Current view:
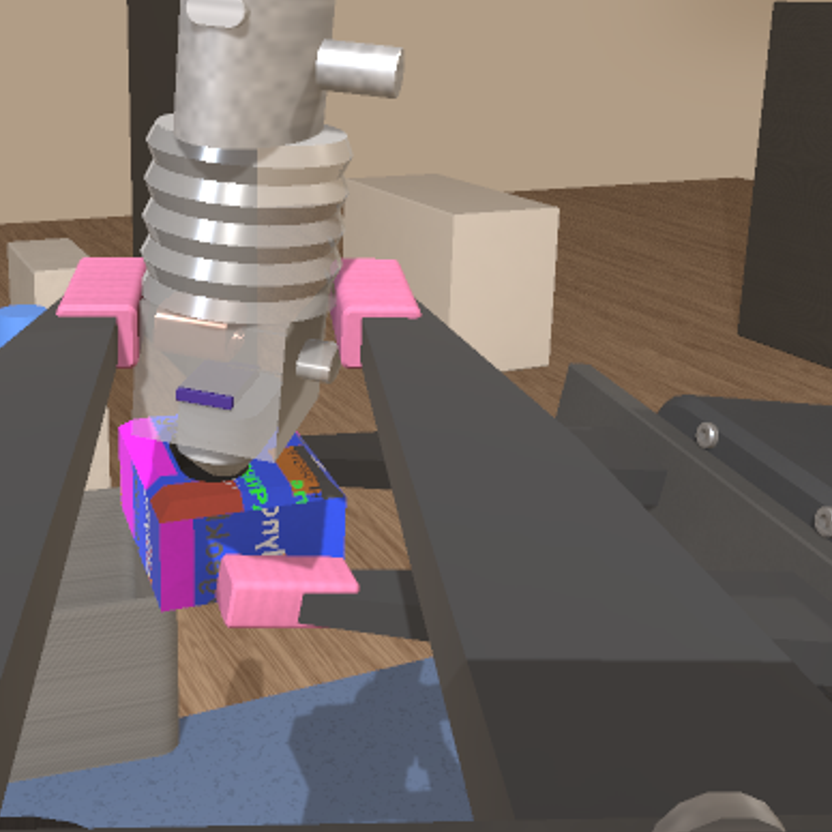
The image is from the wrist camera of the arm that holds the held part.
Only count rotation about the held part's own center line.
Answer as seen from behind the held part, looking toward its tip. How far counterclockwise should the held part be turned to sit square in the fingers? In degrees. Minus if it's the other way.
17.1
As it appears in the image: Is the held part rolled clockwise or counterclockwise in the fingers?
clockwise
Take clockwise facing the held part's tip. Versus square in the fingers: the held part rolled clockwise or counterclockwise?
counterclockwise
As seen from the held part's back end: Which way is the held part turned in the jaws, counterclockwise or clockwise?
clockwise
